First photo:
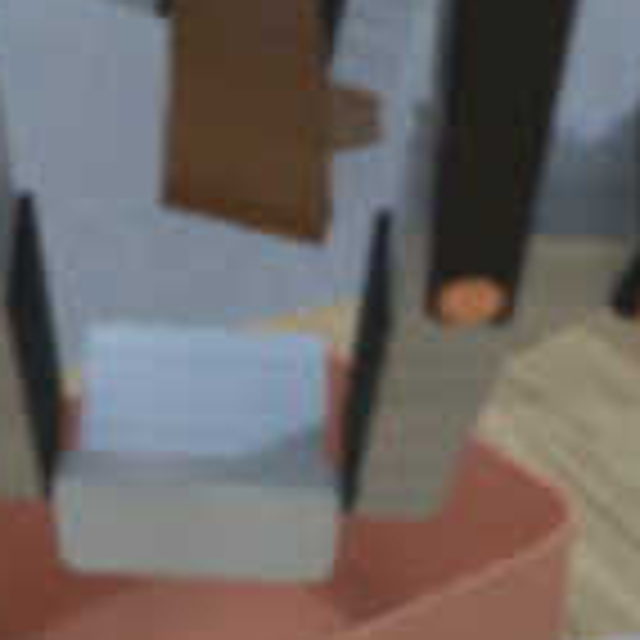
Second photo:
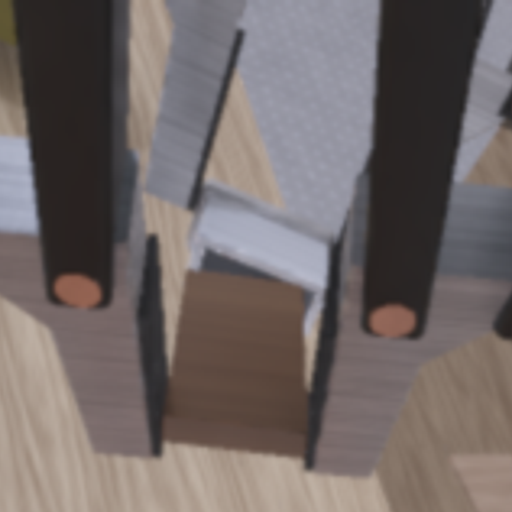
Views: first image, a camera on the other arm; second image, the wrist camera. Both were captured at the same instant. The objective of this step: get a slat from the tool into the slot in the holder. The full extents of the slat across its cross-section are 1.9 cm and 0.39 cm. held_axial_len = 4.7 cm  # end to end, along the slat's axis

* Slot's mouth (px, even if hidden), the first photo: (207, 365)
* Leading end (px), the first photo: (246, 212)
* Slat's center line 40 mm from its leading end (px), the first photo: (245, 12)
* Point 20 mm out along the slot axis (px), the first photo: (215, 248)
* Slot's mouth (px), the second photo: (255, 287)
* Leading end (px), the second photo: (243, 288)
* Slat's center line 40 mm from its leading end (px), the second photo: (236, 411)
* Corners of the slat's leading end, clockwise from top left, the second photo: (186, 268), (303, 284), (299, 308), (184, 293)
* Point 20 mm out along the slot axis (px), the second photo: (250, 335)
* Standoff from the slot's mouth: 18 mm
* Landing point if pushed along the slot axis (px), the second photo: (249, 247)
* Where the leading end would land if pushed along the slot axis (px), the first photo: (241, 320)
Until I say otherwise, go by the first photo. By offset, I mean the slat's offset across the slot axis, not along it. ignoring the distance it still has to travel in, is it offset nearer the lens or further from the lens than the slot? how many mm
nearer the lens, 6 mm
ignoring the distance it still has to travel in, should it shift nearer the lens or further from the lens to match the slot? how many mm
further from the lens, 6 mm
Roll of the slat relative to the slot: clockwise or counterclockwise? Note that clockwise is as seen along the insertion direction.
Counterclockwise
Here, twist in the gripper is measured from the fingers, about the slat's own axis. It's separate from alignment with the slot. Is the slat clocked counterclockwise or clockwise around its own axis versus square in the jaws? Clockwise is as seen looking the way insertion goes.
Clockwise
